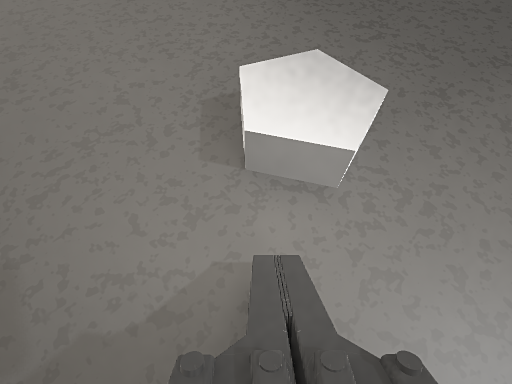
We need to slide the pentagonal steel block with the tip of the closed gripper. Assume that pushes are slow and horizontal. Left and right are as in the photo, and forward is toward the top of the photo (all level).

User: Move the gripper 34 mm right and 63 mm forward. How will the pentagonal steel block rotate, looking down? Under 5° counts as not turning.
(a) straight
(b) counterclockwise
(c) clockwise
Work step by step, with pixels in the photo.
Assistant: The push goes from (275, 275) to (335, 154).
In the photo, it goes mostly up.
The center of mass is at (303, 114).
The push's line passes right of the center of mass.
Pushing up, right of the center of mass, turns it counterclockwise.
Answer: b

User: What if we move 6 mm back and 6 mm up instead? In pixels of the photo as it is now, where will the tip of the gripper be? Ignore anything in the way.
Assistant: (277, 287)

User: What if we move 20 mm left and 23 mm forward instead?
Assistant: (227, 221)
